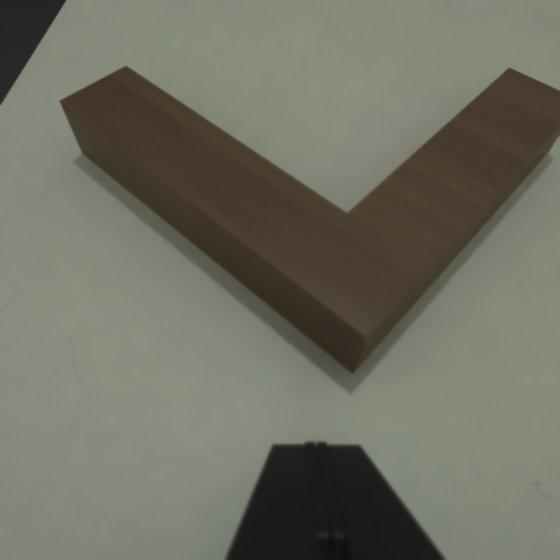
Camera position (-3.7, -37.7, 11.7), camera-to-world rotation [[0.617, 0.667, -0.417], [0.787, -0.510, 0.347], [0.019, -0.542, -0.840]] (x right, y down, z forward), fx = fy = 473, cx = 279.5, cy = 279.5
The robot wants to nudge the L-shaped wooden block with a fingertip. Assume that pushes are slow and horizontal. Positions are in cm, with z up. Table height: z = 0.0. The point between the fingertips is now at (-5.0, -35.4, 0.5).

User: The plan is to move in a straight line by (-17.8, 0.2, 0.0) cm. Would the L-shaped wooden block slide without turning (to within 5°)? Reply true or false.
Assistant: true

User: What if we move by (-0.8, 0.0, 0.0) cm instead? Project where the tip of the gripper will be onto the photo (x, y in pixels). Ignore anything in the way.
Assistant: (292, 430)
